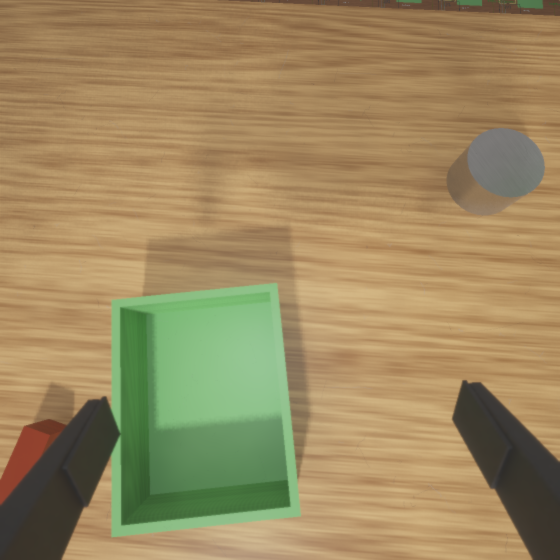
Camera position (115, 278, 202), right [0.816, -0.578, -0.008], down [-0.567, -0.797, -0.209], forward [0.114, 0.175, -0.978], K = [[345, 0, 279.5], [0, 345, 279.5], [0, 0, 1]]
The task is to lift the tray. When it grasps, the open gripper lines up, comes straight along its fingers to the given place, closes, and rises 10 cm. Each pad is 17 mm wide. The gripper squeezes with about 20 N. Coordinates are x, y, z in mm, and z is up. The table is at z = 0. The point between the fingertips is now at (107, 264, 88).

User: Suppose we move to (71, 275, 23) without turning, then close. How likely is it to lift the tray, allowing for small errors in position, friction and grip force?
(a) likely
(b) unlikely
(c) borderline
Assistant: a

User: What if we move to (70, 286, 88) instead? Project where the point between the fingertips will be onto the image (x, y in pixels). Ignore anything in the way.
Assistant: (150, 417)

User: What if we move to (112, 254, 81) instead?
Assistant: (316, 420)

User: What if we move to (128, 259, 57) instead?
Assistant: (336, 373)

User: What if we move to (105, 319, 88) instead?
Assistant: (188, 273)

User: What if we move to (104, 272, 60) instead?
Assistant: (268, 383)

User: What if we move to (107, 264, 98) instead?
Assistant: (285, 412)

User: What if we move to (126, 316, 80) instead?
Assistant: (246, 251)

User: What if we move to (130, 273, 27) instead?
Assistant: (313, 345)
